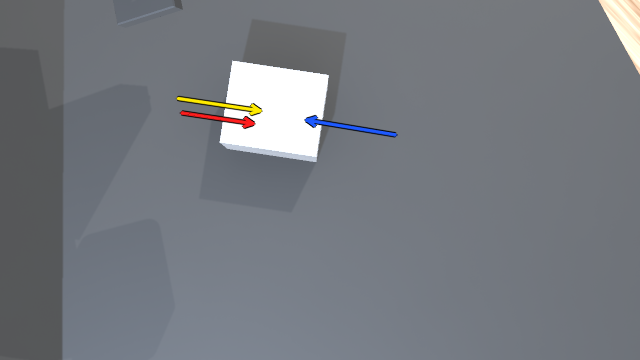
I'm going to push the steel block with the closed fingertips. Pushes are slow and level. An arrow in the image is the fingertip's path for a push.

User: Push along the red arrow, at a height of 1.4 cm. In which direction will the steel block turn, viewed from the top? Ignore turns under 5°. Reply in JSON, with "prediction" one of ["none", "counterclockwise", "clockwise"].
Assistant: {"prediction": "counterclockwise"}
